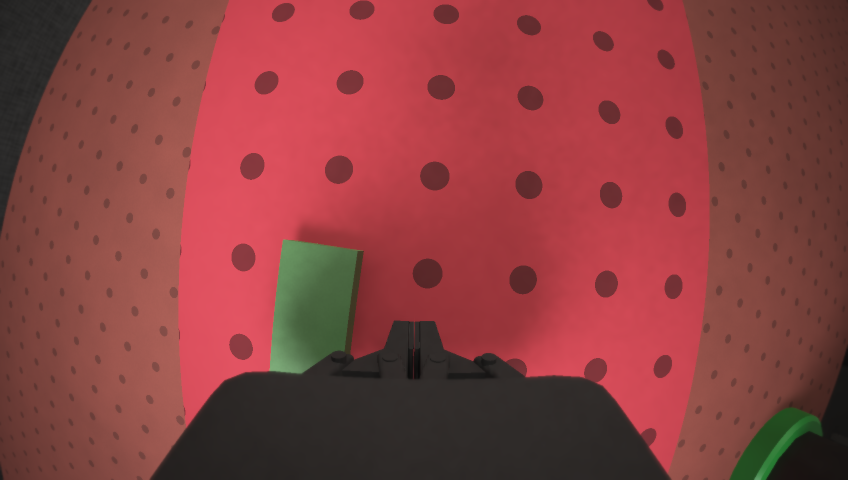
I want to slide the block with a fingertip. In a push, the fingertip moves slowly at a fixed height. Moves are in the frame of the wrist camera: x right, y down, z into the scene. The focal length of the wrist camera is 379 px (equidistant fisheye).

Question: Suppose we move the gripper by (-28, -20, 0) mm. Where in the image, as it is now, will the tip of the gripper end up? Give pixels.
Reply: (337, 284)

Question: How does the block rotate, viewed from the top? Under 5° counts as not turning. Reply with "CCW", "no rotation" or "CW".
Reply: CCW
